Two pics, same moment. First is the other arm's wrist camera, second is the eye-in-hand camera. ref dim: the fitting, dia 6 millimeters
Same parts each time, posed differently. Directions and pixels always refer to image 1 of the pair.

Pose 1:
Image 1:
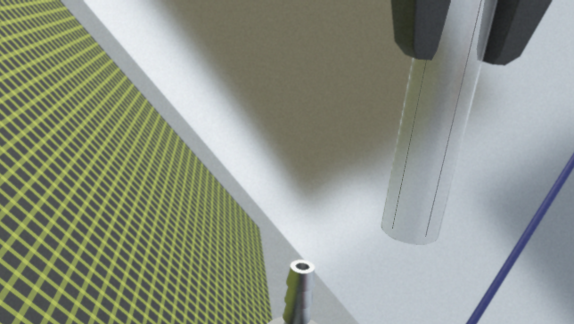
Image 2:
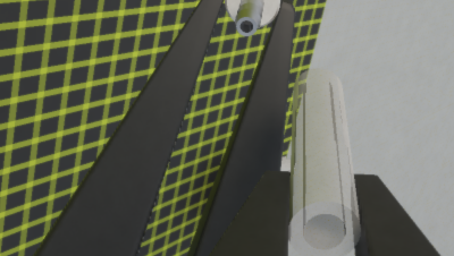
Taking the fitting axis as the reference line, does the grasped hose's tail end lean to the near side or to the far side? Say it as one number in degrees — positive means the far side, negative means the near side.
0
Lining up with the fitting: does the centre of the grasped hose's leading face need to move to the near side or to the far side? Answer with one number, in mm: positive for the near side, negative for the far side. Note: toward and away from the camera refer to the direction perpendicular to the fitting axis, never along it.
-1
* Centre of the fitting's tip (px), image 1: (302, 266)

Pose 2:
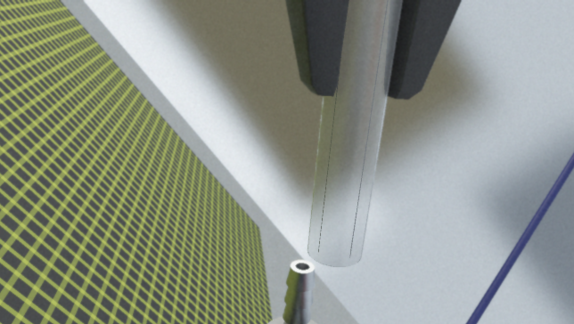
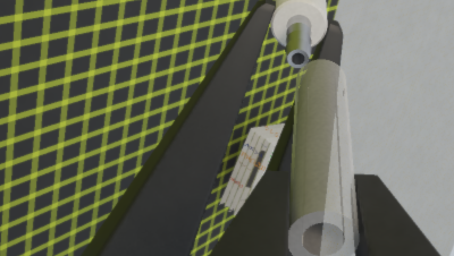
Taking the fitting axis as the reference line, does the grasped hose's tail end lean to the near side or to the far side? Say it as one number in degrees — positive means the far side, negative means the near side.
0
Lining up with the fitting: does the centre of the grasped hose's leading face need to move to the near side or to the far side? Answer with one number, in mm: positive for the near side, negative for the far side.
-1
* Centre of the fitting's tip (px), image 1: (302, 266)

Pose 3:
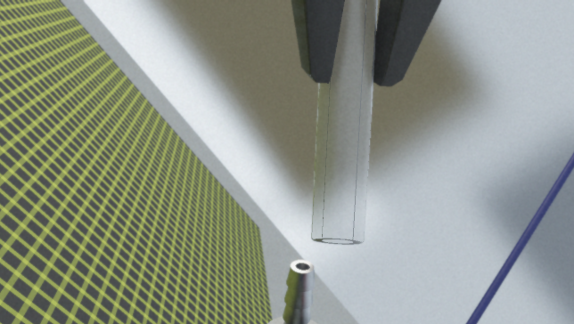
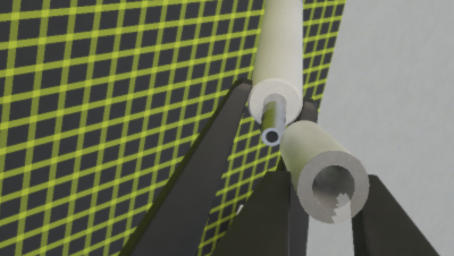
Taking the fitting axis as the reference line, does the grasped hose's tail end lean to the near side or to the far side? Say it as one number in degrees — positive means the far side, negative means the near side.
22
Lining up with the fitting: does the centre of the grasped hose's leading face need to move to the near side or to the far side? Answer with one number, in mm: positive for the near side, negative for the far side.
4
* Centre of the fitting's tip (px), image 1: (302, 266)
